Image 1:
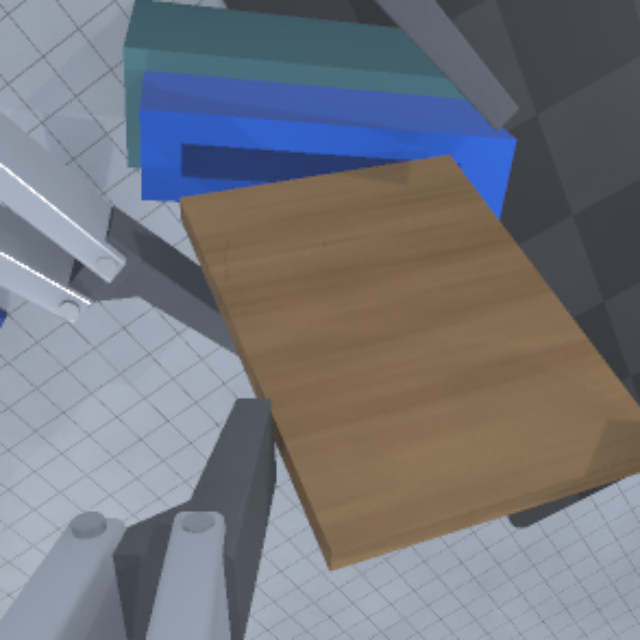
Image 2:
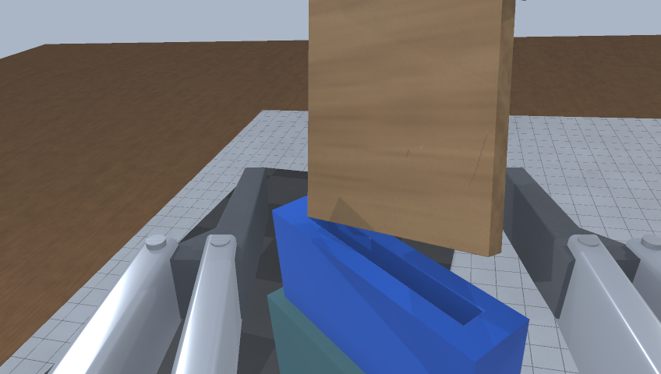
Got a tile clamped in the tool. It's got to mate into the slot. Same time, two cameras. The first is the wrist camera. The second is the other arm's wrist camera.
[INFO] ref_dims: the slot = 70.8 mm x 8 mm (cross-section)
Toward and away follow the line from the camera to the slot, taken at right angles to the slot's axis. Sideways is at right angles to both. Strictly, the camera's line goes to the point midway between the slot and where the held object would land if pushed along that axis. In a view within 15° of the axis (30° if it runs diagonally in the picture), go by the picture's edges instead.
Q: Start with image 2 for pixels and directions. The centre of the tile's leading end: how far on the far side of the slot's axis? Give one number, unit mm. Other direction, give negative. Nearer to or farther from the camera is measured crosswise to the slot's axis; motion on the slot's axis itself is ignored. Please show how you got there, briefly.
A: Image 2: leading end at [389, 232], slot at [383, 257]
Image 1: leading end at [320, 185], slot at [325, 170]
Let g be the gap along the axis, d the offset away from image 2's camera, and s the offset to the right in image 2
s ≈ 2.1 mm
In image 2 it looks 7.4 mm out along the axis: 0.8 g + 0.6 d - 0.01 s = 7.4
In image 1 it looks 2.7 mm out along the axis: 0.33 g + 0.9 d + 0.29 s = 2.7
Solving: g = 10.4 mm, d = -1.5 mm
So: -1.5
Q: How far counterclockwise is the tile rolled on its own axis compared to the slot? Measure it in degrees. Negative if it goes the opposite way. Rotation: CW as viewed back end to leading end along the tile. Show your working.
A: Across its leading end, its midline runs from [314, 215] to [495, 255]
Matched to the slot, that would run from [323, 214] to [486, 257]
So it's rolled about 7° counterclockwise
So: 7
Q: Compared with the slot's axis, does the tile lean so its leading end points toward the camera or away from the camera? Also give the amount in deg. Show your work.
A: If it were straight, the tile would be seen about 56° from end-on
It's seen about 78° from end-on
Its back end leans 78 - 56 = 22° away from the camera, so its leading end points toward the camera
So: 22 deg toward
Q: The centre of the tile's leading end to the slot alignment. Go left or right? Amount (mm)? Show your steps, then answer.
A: Leading end at [389, 232], slot at [383, 257]
Gap along the axis ≈ 10.5 mm
Pushed straight in, it lands at [389, 260]
Its miss has a component of 6.7 px right
Scale that way ≈ 3.2 px/mm
Offset = 6.7 / 3.2 = 2.1 mm
So: 2.1 mm left
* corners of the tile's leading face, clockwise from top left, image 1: [178, 197], [449, 154], [445, 175], [181, 219]
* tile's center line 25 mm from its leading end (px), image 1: [359, 251]
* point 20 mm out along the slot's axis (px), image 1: [337, 197]
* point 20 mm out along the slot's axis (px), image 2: [381, 202]
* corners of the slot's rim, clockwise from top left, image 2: [309, 217], [326, 209], [483, 310], [463, 324]
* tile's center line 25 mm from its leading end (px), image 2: [391, 149]
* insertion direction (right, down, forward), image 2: [0.07, 0.87, 0.48]
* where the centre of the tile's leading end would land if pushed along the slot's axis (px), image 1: [314, 172]
